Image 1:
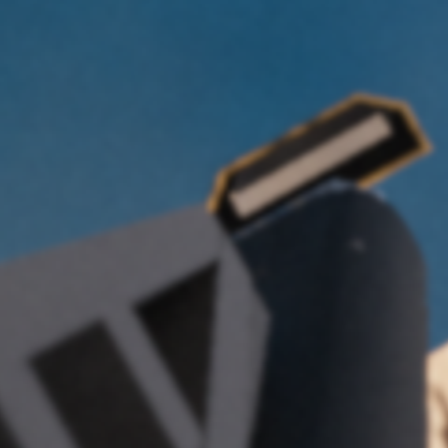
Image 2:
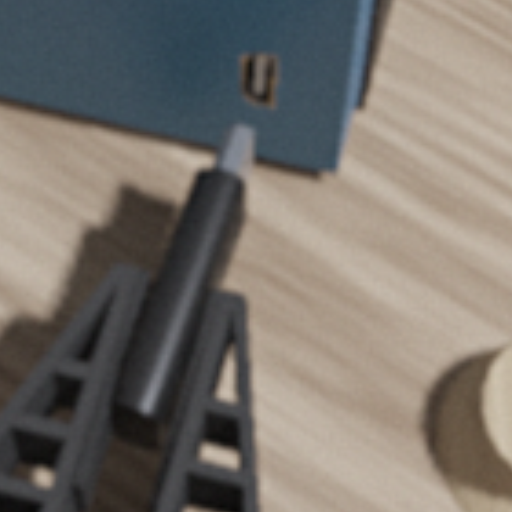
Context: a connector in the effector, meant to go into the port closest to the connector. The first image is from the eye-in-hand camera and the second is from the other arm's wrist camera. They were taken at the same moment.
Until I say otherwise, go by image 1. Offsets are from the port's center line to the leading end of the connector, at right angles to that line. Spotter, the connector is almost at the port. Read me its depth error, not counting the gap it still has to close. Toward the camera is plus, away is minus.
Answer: -1.0 mm
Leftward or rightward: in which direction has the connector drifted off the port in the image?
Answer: Leftward
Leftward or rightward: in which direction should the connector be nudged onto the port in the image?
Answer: Rightward
